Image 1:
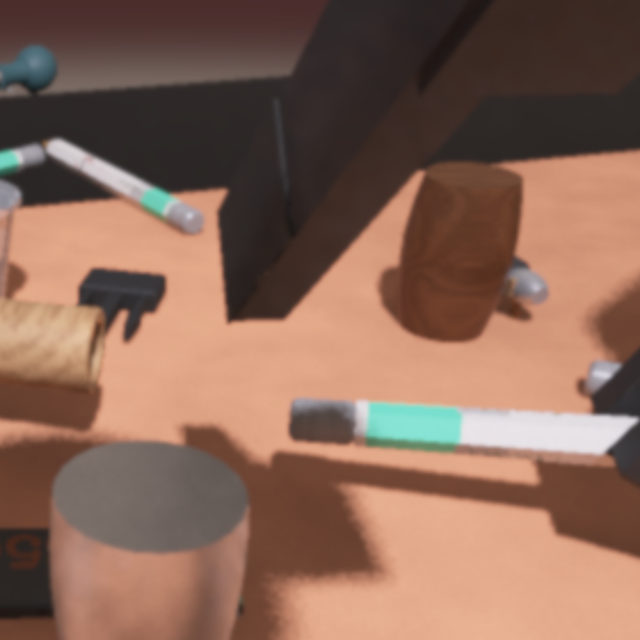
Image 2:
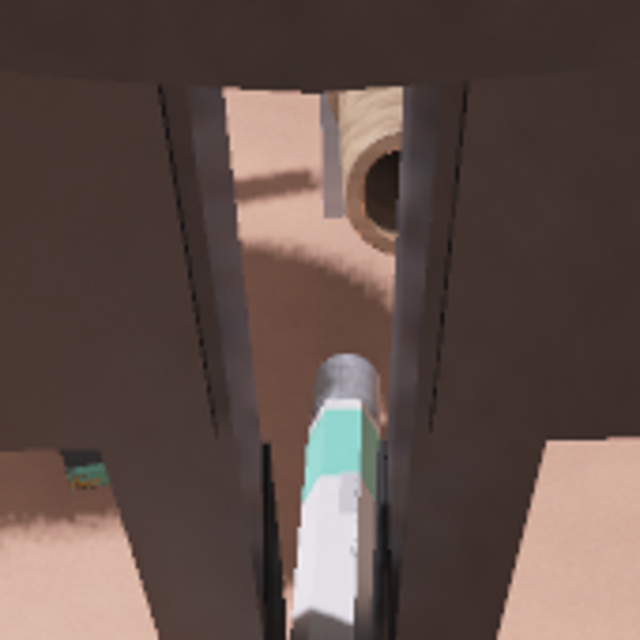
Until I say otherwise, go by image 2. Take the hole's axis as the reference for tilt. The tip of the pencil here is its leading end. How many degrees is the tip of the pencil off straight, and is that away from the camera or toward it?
6°, away from the camera
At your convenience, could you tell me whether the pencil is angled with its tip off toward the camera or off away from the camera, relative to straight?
Away
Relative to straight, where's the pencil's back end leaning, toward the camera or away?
It's leaning toward the camera.
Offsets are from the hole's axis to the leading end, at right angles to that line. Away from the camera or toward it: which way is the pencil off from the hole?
away
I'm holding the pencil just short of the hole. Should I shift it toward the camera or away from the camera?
I should shift it toward the camera.
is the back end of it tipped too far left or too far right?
left
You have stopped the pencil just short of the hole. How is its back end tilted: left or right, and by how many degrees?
Left, 2°
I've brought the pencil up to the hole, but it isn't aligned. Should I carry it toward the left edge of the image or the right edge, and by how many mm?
The right edge, 11.0 mm
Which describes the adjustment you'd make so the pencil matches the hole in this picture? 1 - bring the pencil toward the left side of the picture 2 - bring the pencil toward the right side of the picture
2
